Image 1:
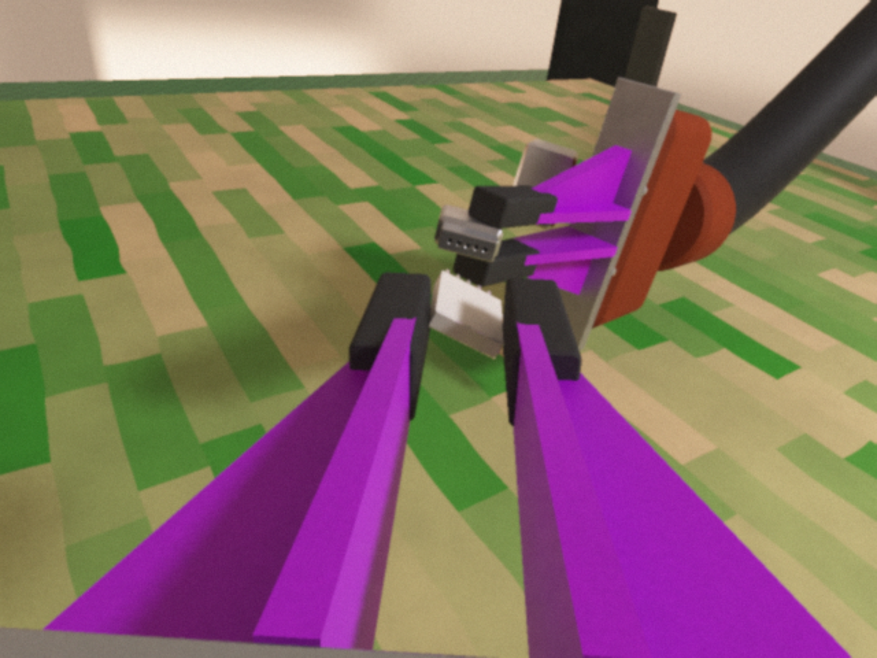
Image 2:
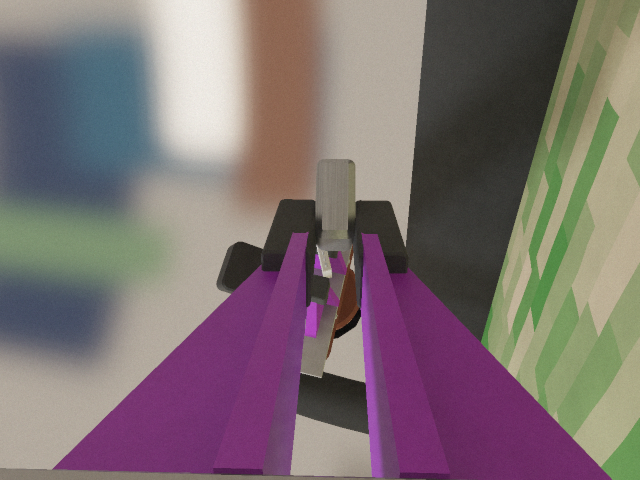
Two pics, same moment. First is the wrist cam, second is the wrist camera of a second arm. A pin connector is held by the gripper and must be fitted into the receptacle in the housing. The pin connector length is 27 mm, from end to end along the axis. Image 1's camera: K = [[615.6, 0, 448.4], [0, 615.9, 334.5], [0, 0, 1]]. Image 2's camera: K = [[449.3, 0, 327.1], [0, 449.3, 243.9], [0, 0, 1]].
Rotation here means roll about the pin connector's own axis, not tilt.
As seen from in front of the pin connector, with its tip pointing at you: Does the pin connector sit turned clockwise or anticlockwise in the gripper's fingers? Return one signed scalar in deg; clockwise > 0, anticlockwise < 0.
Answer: -26
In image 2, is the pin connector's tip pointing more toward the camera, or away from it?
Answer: Toward
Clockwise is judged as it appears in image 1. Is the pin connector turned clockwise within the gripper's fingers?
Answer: Yes
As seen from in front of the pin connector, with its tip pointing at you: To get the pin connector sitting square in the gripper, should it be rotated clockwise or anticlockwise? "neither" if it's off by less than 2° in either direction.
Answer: Clockwise
